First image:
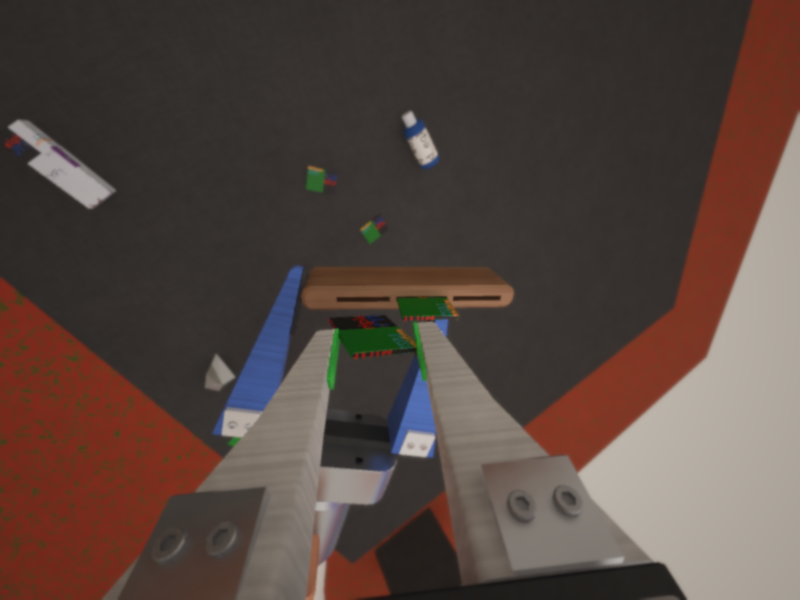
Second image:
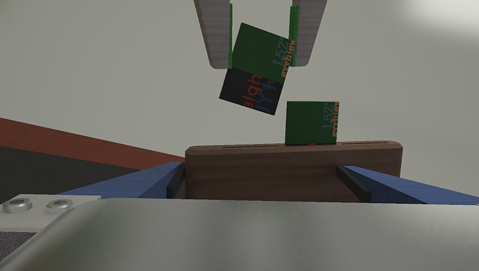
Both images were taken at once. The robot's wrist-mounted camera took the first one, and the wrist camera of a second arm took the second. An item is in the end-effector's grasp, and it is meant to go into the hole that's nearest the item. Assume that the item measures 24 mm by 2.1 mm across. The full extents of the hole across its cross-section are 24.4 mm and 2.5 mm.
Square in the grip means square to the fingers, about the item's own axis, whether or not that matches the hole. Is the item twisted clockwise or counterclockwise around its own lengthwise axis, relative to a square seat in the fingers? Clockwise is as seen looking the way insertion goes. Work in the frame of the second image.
clockwise
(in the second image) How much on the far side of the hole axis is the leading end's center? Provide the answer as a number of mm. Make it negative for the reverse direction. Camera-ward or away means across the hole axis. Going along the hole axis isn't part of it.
-1.6
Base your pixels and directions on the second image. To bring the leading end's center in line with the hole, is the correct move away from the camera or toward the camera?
away
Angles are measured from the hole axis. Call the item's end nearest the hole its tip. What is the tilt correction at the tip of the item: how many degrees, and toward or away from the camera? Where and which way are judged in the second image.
11° away from the camera
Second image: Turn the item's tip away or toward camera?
away
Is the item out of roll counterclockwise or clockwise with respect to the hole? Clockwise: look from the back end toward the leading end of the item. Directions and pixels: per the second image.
clockwise
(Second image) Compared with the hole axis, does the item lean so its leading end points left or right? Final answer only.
left
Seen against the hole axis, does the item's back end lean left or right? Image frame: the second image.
right
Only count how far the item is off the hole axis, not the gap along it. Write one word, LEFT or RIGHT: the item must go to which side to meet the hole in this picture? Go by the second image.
RIGHT
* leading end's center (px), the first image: (357, 318)
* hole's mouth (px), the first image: (363, 299)
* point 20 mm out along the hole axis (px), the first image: (364, 320)
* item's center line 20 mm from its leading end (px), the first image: (374, 337)
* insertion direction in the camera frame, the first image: [-0.14, -0.41, 0.90]
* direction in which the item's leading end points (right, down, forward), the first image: [-0.43, -0.29, 0.85]
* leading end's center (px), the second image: (246, 107)
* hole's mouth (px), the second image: (251, 146)
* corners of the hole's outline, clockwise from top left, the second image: (222, 146), (277, 145), (279, 146), (223, 147)
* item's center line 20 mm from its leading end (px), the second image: (260, 60)
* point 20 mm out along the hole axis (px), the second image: (252, 99)
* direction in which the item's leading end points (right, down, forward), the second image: [-0.28, 0.96, -0.01]
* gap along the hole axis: 16.8 mm
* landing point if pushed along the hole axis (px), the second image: (245, 147)
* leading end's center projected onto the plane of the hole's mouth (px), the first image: (357, 301)
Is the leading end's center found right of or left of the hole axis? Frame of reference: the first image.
left
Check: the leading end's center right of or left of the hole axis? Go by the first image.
left
